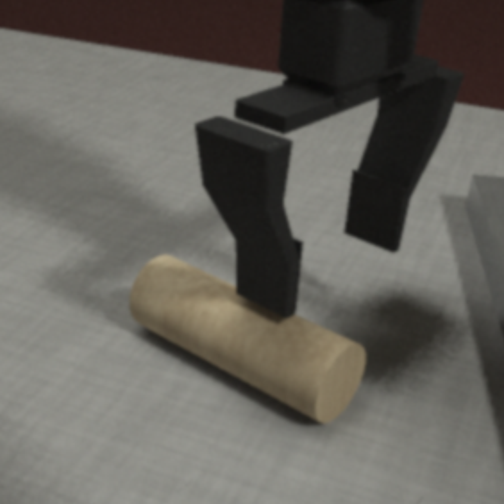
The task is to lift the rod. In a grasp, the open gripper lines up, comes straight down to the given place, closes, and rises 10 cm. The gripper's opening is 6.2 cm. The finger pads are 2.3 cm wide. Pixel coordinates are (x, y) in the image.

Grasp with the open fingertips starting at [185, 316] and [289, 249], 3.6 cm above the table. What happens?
The fingers miss it, and close on air.
